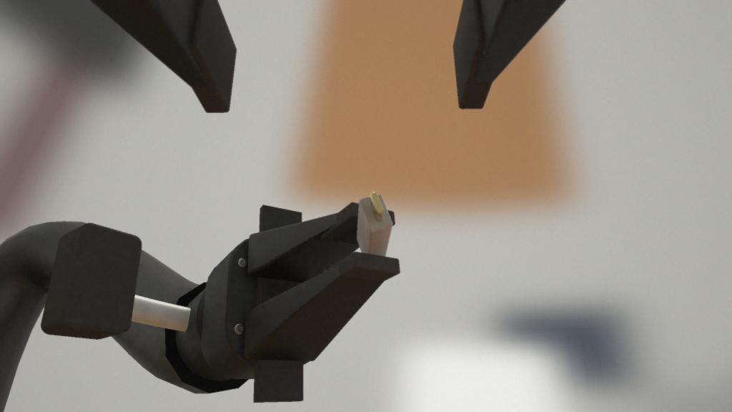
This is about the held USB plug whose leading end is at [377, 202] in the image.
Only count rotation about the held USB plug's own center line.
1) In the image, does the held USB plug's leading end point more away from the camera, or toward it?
Toward

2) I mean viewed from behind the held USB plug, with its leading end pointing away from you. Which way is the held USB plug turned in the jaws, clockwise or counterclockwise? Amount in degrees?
Clockwise, 15°

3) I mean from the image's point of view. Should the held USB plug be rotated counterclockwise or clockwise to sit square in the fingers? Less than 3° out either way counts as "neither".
Clockwise

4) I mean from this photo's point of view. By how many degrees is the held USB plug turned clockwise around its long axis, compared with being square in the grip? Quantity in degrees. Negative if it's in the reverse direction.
-15

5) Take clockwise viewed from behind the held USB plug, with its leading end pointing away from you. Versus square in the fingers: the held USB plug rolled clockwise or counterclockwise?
Clockwise
